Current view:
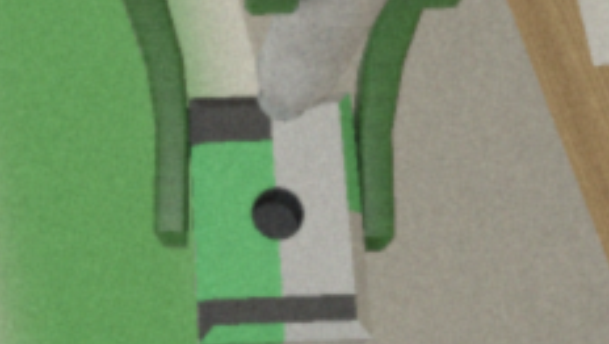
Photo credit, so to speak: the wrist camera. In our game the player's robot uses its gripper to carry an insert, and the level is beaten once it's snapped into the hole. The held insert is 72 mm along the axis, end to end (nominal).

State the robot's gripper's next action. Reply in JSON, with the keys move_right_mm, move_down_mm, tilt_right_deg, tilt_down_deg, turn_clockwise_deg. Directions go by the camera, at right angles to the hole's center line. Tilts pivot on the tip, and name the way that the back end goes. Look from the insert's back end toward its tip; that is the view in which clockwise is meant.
{"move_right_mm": 0.6, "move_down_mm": 10.6, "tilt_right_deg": -4, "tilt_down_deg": 0, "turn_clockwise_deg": 0}
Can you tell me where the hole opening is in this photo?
(277, 213)
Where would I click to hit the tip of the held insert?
(283, 97)
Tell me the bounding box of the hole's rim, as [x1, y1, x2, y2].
[252, 188, 302, 238]
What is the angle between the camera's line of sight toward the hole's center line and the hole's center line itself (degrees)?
11
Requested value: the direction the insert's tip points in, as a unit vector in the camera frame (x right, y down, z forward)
[-0.05, 0.38, 0.92]
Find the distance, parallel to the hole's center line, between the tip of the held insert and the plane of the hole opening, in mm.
Can't tell exactly from nearly end-on: roughly 10 to 30 mm. A side view would settle it.
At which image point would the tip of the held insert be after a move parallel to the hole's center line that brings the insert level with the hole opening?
(271, 142)
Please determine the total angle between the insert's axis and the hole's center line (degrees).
4
